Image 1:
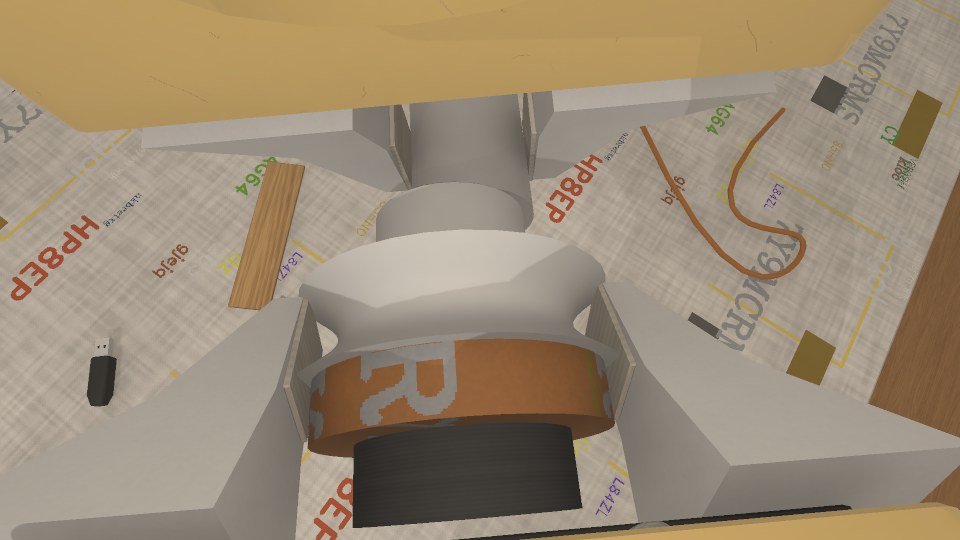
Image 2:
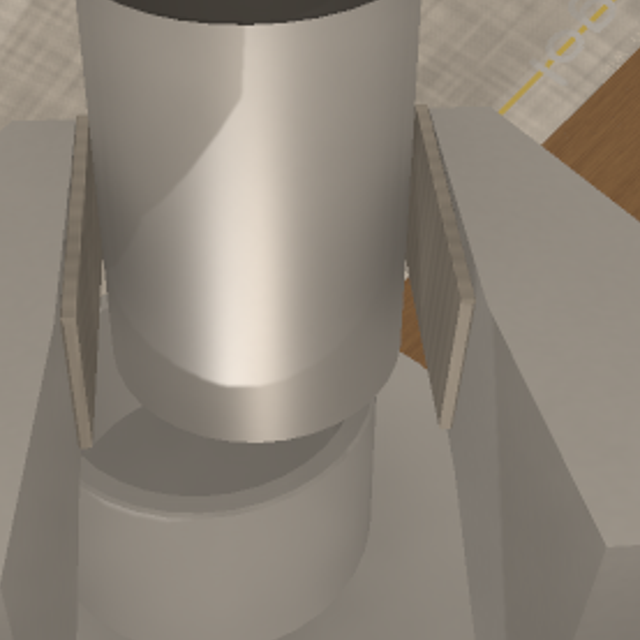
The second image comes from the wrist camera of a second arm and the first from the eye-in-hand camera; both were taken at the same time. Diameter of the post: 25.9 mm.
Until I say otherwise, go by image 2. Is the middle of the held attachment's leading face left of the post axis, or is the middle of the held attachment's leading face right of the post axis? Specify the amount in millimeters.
left, 4.8 mm
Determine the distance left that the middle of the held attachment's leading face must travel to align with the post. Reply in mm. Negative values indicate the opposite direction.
-4.8
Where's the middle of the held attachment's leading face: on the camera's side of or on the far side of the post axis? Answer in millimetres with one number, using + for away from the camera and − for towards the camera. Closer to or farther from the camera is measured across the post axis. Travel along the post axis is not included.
-3.5
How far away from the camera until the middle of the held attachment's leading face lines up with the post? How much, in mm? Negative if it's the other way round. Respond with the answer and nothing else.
3.5
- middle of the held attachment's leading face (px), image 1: (450, 221)
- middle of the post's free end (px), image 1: (473, 221)
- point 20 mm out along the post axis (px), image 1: (481, 308)
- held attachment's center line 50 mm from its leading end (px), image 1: (466, 478)
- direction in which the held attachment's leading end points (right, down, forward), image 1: [-0.08, -0.91, 0.41]
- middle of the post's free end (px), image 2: (257, 331)
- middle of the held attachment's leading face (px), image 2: (205, 375)
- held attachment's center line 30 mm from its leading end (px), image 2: (217, 589)
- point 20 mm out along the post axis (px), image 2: (260, 482)
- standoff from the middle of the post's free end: 1.6 mm
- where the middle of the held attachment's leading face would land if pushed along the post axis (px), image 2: (204, 362)
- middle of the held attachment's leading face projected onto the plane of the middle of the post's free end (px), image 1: (449, 215)
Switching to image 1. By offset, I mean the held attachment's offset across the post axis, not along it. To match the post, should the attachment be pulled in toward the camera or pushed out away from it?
Pushed out
